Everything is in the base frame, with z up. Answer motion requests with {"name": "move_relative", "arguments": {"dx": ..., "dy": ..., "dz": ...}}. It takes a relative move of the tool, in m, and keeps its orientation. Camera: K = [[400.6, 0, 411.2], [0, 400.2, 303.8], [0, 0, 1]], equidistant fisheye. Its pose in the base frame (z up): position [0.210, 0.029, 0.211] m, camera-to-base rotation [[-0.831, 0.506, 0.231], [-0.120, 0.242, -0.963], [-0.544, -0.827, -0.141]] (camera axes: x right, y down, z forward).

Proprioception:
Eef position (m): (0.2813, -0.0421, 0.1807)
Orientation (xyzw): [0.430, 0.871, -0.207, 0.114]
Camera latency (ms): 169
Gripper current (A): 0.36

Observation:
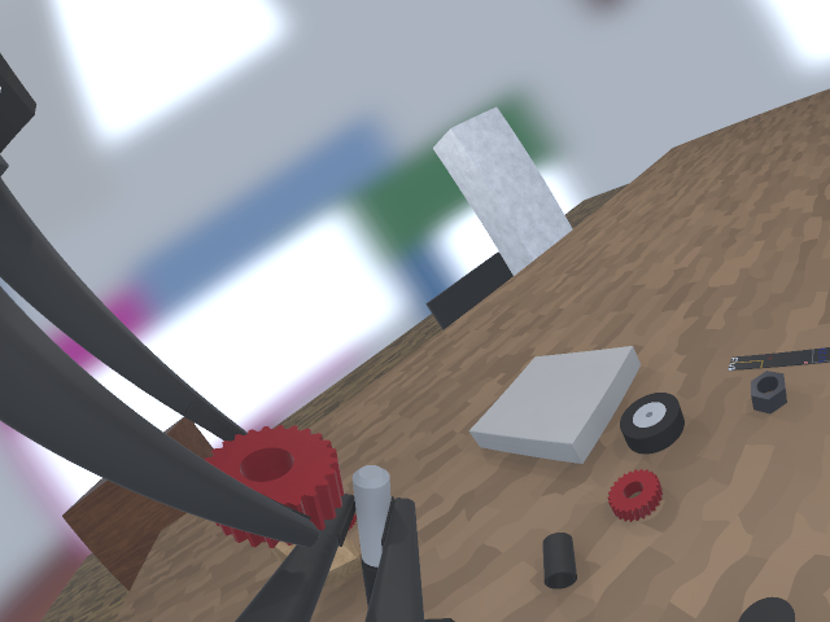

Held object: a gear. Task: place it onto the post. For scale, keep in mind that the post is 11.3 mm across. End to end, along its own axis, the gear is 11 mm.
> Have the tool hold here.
{"name": "move_relative", "arguments": {"dx": 0.0000, "dy": 0.0000, "dz": 0.0000}}
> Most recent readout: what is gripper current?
0.36 A
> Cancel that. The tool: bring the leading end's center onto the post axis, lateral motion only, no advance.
{"name": "move_relative", "arguments": {"dx": -0.0161, "dy": -0.0240, "dz": -0.0106}}
